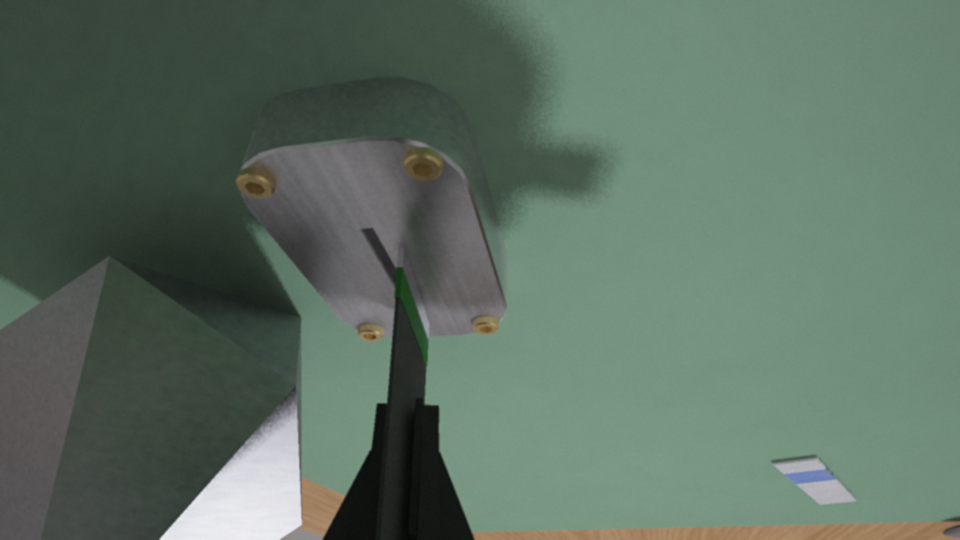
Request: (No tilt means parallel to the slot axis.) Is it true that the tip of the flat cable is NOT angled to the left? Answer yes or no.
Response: no
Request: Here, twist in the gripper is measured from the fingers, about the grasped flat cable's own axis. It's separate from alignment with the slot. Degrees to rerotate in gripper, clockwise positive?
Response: +12°
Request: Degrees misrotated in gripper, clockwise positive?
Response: -12°
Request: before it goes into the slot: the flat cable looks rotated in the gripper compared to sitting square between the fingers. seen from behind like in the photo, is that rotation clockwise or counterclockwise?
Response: counterclockwise
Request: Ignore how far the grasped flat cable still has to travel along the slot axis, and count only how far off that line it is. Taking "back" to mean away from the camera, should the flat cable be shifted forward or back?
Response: forward
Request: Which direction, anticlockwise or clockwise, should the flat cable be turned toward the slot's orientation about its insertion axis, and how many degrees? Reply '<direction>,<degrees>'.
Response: anticlockwise,6
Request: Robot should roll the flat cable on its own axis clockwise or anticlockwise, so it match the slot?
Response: anticlockwise
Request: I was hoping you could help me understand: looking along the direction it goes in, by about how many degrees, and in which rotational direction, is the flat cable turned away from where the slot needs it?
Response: 6° clockwise
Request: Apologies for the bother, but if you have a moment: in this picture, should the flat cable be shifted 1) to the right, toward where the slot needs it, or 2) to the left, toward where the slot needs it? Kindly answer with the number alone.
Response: 2
